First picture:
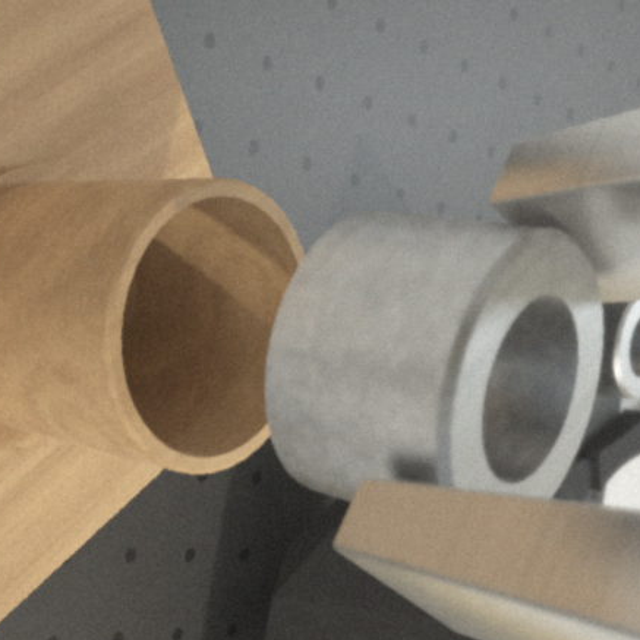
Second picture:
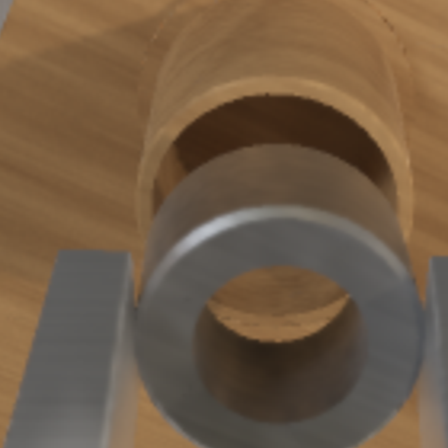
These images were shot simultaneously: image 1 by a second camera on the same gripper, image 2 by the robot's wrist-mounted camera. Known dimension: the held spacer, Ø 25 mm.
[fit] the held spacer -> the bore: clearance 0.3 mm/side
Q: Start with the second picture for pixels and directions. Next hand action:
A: Tilt the held spacer's tail end 5 degrees away from the viewer, pivoting on its leading end. Move the held spacer 1.3 mm away from the viewer. Then guide it straight in.
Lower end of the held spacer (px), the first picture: (355, 353)
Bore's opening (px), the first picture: (219, 328)
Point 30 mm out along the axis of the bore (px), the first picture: (503, 363)
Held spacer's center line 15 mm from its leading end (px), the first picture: (518, 387)
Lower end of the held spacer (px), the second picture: (276, 270)
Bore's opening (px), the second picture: (275, 209)
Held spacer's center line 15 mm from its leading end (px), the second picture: (280, 341)
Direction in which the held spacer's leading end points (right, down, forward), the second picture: [-0.05, -0.47, 0.88]
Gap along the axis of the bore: 15.4 mm
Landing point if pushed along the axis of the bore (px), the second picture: (276, 198)
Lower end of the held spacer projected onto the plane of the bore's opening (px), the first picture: (225, 337)

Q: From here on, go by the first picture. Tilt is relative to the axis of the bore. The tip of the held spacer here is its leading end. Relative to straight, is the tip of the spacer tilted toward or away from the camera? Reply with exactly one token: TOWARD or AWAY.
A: TOWARD

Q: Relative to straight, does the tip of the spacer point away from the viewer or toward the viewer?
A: toward
